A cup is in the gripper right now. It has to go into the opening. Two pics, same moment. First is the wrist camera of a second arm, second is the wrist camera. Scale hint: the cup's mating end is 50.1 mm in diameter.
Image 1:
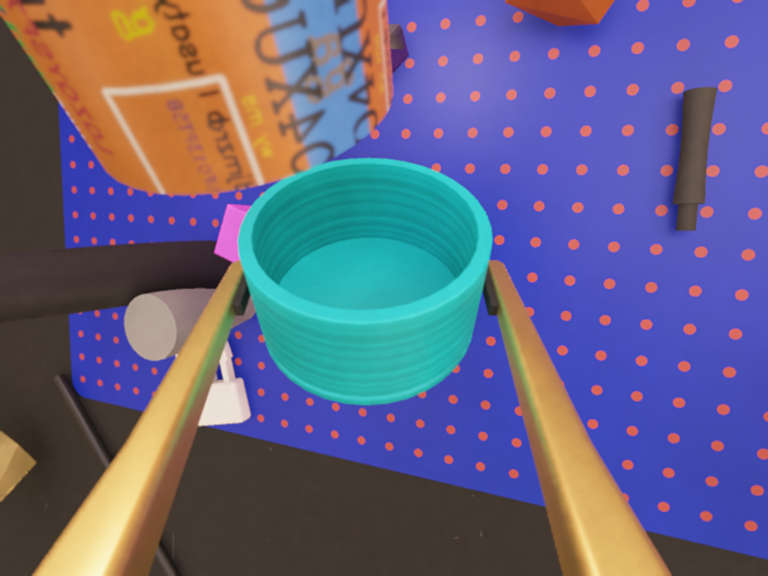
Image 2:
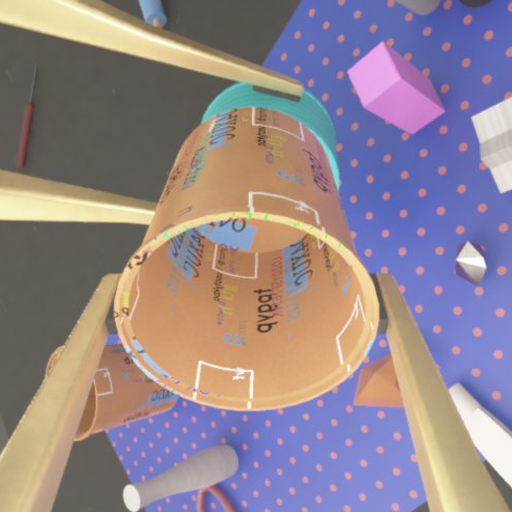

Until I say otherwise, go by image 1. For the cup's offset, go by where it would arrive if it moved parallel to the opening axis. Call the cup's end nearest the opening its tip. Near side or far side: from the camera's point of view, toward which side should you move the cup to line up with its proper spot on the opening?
Far side

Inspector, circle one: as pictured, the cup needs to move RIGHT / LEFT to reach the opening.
Right

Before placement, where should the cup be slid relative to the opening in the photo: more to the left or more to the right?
It should be slid more to the right.

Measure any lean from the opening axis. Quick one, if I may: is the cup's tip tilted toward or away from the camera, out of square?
Toward

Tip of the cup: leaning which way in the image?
Right

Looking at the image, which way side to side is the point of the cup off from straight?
Right

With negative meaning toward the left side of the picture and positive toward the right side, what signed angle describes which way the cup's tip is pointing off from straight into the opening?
+6.6°
